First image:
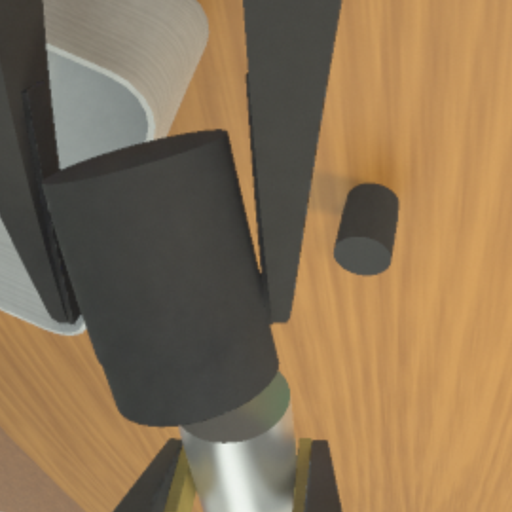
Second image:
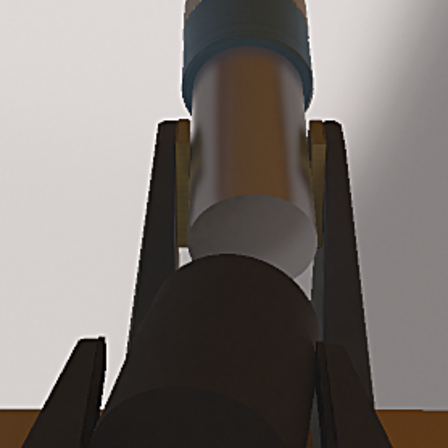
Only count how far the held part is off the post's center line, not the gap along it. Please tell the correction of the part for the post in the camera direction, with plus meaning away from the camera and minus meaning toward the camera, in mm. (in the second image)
-6.9 mm
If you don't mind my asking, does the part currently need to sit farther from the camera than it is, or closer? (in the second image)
closer
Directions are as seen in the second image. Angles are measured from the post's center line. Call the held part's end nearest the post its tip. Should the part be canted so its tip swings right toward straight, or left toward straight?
Left
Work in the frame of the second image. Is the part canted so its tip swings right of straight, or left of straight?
Right
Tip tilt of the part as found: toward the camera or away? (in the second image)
As found, the tip is tilted 16° away from the camera.
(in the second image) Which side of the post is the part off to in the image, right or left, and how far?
Left, 3.0 mm
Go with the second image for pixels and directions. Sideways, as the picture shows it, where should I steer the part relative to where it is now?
Further right
